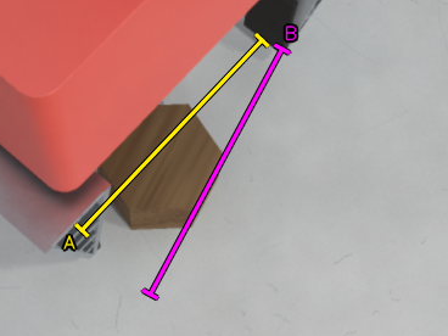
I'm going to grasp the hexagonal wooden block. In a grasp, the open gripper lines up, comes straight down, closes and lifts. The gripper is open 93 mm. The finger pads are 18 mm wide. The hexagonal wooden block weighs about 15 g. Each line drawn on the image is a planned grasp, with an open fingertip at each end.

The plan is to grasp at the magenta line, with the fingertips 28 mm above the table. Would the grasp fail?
Yes
